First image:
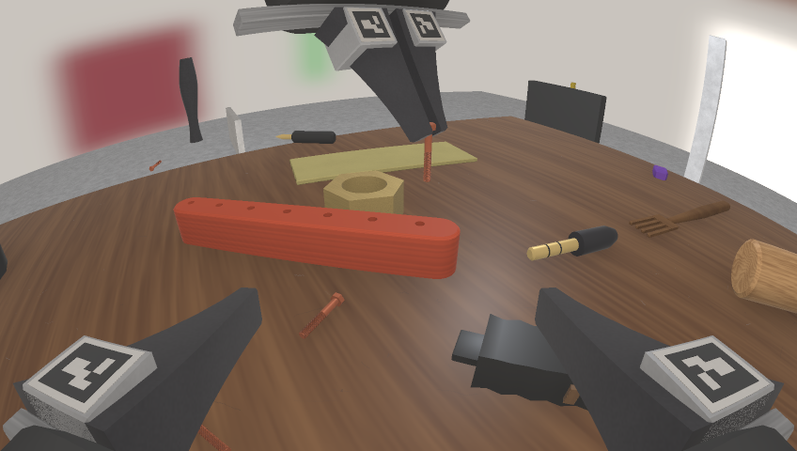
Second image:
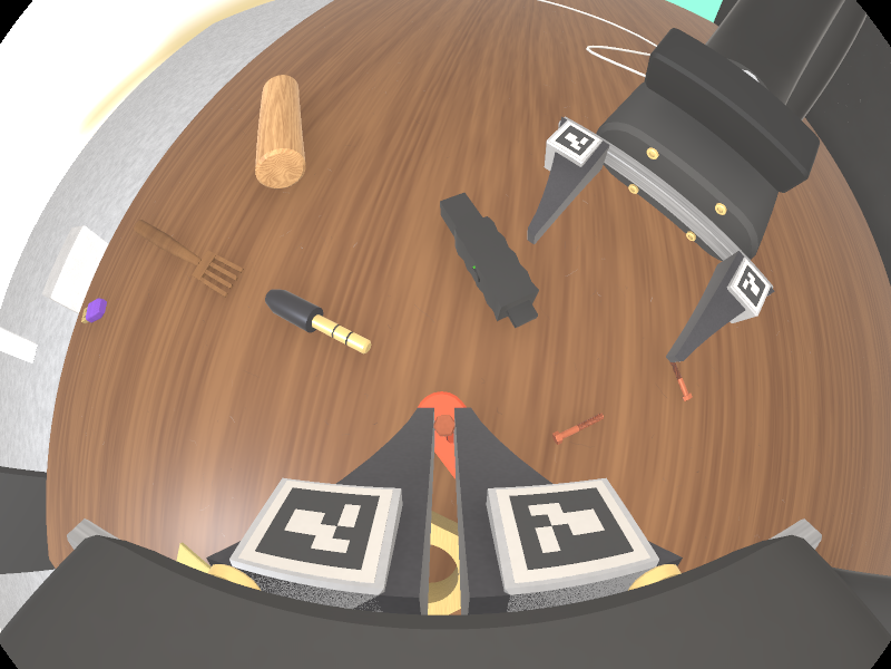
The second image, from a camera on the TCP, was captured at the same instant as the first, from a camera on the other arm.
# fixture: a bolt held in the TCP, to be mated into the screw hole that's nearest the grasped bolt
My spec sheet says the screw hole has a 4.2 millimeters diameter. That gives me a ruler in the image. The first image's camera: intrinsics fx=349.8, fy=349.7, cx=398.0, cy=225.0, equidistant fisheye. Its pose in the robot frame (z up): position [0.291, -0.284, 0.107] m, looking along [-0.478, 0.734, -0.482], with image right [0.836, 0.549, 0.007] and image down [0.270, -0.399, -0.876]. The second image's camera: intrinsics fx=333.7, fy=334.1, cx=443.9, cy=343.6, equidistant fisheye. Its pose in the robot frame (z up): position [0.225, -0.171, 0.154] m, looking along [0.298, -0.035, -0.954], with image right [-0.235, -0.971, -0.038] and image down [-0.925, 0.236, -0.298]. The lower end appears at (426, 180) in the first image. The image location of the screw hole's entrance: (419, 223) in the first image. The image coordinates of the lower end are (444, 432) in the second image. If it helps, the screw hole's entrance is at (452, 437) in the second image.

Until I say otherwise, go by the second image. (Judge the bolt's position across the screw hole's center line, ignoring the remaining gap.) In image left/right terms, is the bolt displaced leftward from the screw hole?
Yes
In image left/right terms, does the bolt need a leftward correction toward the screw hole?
No
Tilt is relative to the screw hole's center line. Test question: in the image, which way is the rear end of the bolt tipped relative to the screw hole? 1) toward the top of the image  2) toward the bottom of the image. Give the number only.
1
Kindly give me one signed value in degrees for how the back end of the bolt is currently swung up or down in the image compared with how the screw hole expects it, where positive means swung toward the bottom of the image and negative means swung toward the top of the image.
-1.6°
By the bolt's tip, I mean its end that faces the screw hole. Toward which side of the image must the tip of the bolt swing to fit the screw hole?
Right
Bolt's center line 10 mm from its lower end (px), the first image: (427, 157)
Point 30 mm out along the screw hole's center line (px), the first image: (422, 155)
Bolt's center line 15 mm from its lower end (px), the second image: (444, 428)
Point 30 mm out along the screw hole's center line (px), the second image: (450, 434)
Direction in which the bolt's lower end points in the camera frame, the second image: [0.00, 0.32, 0.95]
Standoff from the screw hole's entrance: 19 mm
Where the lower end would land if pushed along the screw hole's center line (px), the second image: (446, 434)
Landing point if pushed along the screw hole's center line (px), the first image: (425, 223)
